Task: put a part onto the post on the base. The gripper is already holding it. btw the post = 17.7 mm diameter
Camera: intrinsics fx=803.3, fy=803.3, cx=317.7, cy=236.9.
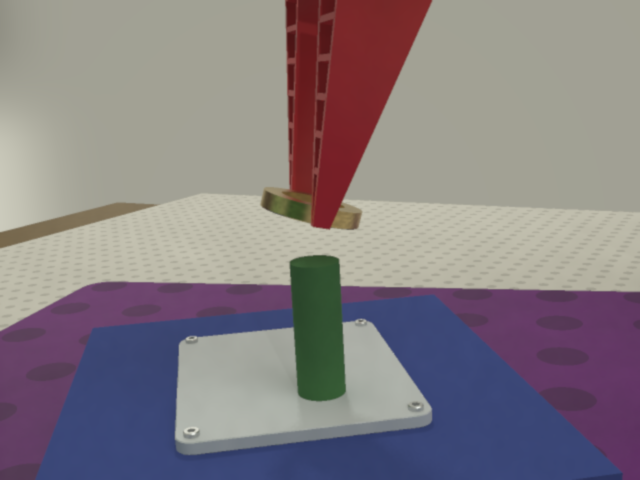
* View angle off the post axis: 76 degrees
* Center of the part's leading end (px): [309, 216]
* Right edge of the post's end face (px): [339, 259]

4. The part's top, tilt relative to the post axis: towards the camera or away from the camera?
Away

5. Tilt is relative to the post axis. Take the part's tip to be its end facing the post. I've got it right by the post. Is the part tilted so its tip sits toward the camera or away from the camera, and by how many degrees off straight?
Tip toward the camera, 3°
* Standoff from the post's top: 14.4 mm
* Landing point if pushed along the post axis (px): [311, 255]
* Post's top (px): [314, 261]
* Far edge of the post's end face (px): [314, 255]
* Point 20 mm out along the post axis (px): [311, 205]

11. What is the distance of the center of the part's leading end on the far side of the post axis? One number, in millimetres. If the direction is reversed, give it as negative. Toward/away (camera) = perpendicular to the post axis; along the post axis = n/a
8.8

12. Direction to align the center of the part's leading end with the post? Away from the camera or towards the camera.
Towards

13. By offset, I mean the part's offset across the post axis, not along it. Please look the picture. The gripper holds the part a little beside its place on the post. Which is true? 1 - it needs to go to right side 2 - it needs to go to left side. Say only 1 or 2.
1

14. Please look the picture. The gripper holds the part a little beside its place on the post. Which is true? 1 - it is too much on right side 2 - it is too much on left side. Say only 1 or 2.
2
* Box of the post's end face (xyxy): [289, 255, 339, 267]

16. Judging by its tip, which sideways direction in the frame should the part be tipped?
Right

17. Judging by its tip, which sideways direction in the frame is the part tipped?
Left
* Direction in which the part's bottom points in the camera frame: [-0.23, 0.96, 0.15]
